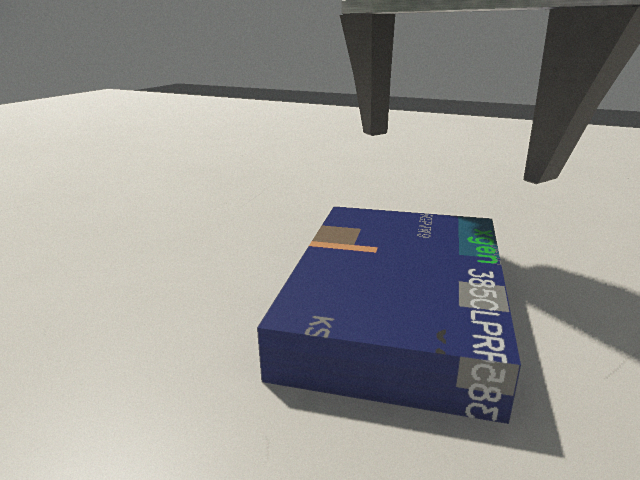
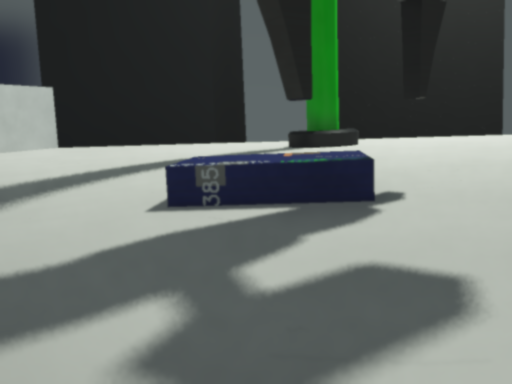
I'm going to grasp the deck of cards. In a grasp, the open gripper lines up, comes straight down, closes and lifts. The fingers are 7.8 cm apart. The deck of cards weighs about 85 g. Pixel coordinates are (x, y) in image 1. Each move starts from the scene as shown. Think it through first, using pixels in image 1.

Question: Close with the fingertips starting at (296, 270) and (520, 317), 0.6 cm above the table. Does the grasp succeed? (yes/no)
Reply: Way in: clear.
The fingers overlap it by 1.2 cm from their tips.
Width at the pads: 6.6 cm
Once gripped, the pads press on it about 10° from head-on.
Weight: about 85 g
Center of mass: (397, 285), 0.1 cm horizontally from the middle of where it's gripped
The pads can hold that.
Answer: yes

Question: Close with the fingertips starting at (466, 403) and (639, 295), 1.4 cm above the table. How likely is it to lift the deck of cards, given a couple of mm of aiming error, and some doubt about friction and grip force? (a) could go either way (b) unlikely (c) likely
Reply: Way in: clear.
The fingers overlap it by 0.5 cm from their tips.
They only catch its edge, so the first finger pushes it aside.
Answer: b
